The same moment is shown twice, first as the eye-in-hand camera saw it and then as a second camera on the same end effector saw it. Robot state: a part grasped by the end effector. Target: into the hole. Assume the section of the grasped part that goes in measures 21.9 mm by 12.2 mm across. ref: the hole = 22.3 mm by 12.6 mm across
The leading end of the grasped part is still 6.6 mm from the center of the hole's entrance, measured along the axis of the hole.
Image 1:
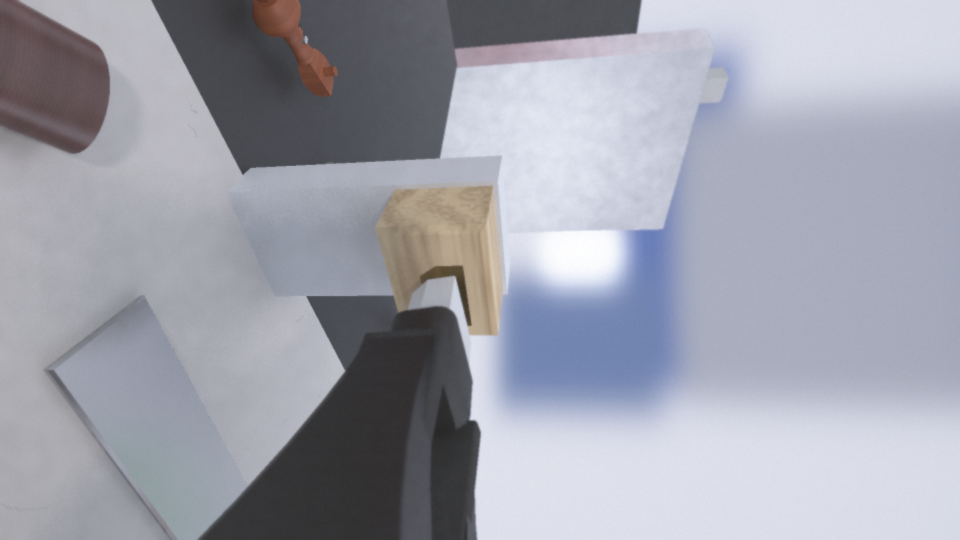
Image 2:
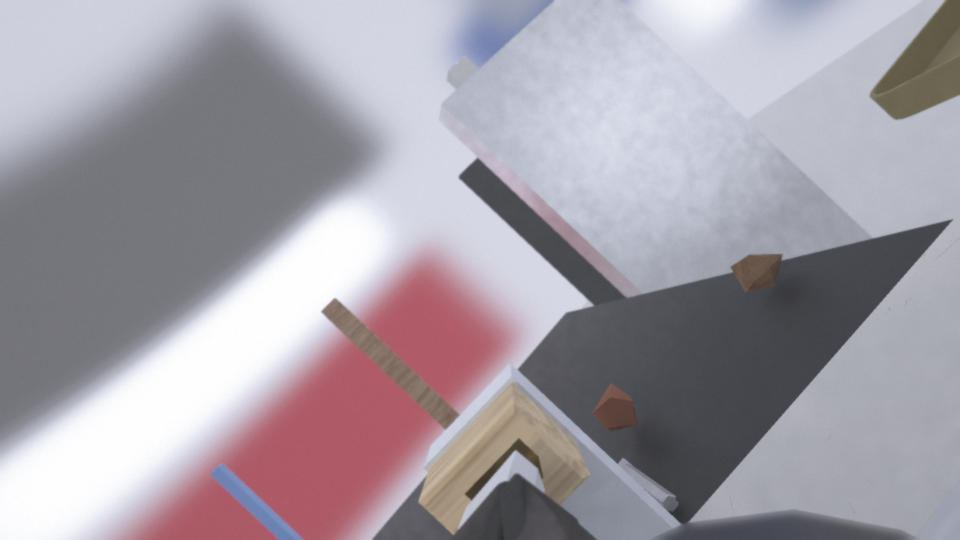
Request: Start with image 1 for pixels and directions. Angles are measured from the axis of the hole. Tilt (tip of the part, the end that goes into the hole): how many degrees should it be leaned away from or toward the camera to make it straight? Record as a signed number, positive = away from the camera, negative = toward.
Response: -9.4°
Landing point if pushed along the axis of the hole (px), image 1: (445, 297)
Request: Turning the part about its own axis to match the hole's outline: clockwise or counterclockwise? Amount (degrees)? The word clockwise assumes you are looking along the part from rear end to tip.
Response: Clockwise, 5.6°
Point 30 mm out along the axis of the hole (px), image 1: (424, 381)
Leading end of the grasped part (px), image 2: (508, 494)
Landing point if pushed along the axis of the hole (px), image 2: (508, 481)
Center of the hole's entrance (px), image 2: (507, 481)
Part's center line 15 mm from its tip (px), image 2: (499, 529)
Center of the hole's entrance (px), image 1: (445, 297)
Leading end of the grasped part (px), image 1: (441, 313)
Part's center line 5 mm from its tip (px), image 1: (439, 323)
